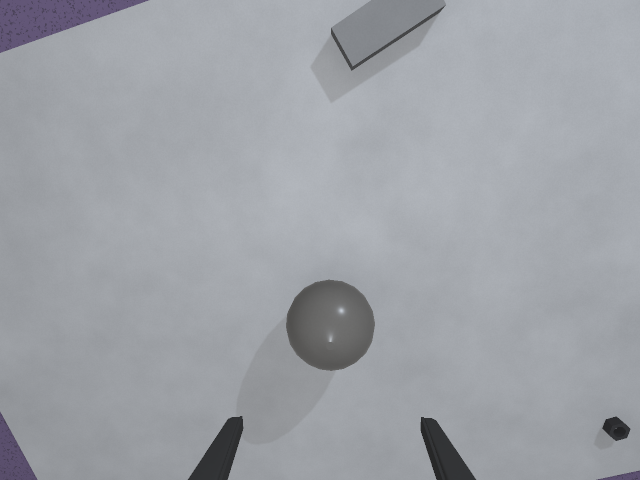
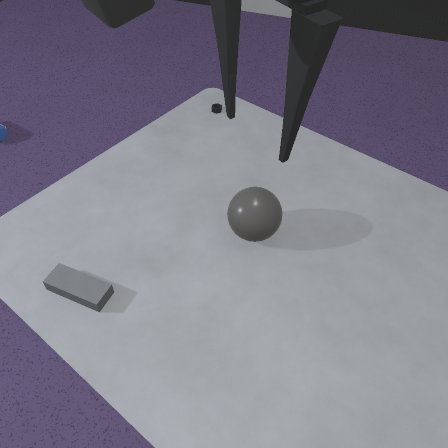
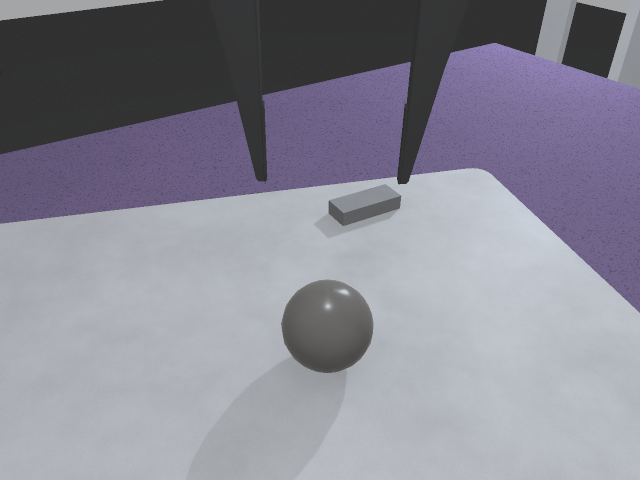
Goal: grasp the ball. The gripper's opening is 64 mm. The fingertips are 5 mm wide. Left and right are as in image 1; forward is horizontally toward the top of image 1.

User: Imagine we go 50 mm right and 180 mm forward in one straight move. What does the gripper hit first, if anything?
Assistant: Nothing
